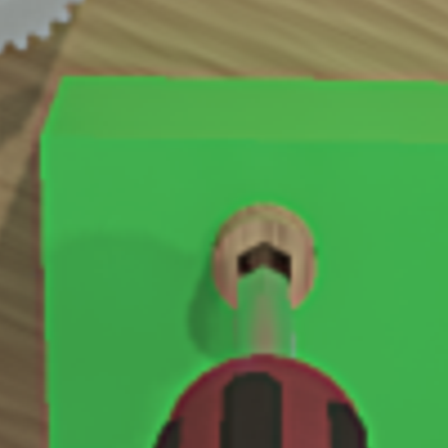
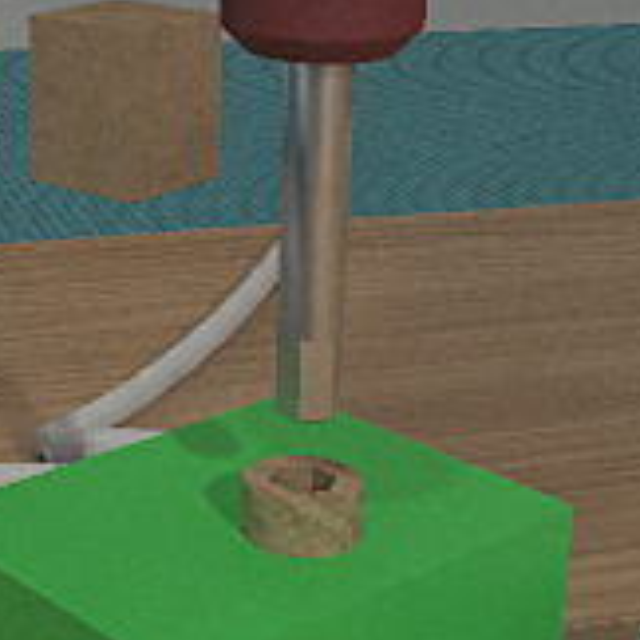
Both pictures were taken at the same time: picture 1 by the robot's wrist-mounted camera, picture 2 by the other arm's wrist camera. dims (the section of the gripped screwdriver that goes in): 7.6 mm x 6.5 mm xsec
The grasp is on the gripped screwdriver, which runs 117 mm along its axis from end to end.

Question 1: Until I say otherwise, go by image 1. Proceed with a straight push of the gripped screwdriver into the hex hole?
Yes. It's lined up and straight, so push it straight in.
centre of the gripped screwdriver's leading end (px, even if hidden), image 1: (263, 291)
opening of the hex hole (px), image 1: (263, 269)
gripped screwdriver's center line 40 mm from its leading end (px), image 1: (264, 426)
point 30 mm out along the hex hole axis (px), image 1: (263, 360)
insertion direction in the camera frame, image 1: [-0.07, -0.34, 0.94]
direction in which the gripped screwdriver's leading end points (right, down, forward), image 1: [-0.07, -0.34, 0.94]
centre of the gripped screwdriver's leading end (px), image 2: (306, 412)
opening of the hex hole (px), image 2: (303, 479)
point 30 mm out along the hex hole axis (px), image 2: (312, 232)
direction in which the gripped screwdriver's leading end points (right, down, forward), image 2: [0.00, 0.96, 0.29]
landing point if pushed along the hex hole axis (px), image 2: (304, 479)
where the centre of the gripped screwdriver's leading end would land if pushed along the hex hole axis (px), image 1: (263, 268)
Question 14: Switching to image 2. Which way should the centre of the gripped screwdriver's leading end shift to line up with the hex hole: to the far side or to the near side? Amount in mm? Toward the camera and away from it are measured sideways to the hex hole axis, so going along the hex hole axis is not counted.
far side, 0.1 mm
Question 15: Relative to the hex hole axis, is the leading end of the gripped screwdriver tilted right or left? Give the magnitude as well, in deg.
0°
